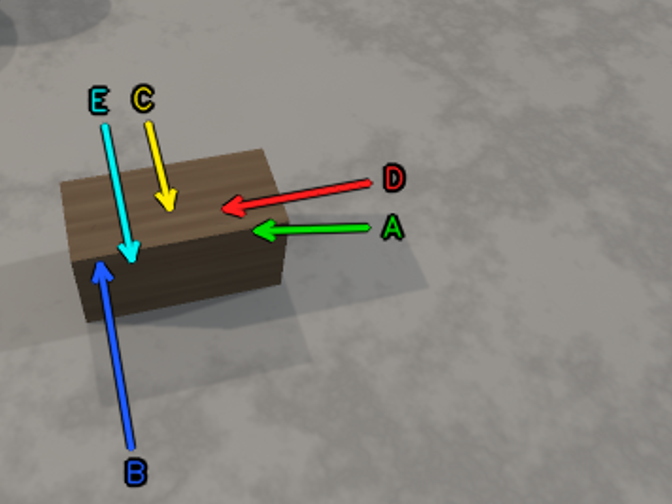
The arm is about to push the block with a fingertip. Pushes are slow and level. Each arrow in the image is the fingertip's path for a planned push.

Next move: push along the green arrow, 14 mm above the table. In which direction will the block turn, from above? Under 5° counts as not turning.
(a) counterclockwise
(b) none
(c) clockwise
b
